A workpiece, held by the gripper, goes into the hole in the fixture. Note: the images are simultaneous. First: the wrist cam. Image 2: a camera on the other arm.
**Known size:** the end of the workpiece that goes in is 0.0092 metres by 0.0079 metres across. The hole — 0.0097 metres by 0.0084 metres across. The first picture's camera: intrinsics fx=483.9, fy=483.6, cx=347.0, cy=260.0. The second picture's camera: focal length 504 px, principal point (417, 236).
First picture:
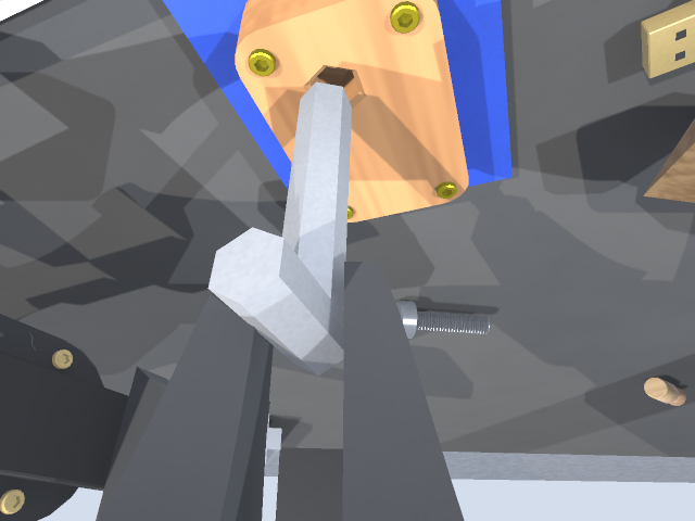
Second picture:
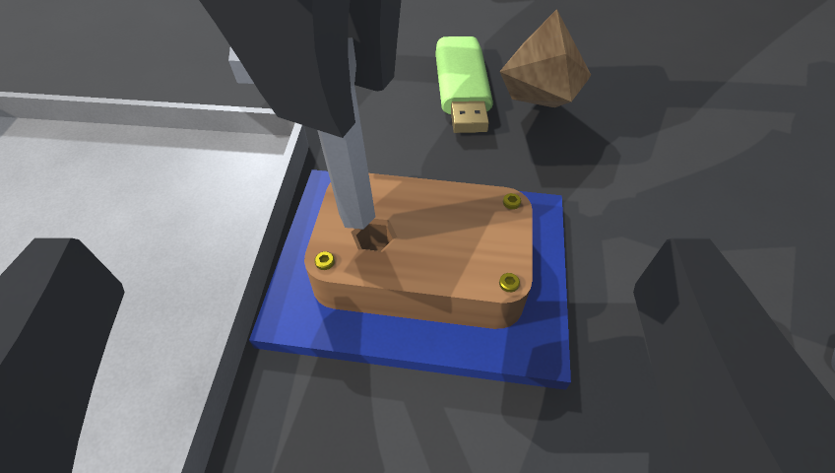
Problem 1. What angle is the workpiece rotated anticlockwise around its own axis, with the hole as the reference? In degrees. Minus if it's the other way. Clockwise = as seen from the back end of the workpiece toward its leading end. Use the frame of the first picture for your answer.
1
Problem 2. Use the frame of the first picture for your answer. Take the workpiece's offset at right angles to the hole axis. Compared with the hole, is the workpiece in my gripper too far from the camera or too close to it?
It's too close to the camera.
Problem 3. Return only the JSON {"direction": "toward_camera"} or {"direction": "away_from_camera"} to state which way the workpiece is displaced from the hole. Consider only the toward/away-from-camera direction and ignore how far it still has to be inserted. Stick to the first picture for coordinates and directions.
{"direction": "toward_camera"}
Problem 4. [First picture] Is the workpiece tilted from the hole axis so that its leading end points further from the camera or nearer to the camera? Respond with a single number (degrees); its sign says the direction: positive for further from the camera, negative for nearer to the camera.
1
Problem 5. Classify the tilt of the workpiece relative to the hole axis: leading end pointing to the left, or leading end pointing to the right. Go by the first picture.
right
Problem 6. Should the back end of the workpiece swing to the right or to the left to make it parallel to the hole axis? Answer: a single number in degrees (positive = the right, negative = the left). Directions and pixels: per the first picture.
2
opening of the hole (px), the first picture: (335, 91)
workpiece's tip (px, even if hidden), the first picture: (326, 101)
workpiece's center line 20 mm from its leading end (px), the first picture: (319, 185)
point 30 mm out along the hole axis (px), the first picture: (334, 216)
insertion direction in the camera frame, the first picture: [-0.01, -0.84, 0.54]
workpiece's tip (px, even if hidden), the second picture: (357, 216)
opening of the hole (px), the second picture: (374, 234)
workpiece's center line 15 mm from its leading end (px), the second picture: (348, 175)
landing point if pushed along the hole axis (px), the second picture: (359, 234)
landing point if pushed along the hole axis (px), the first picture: (326, 76)
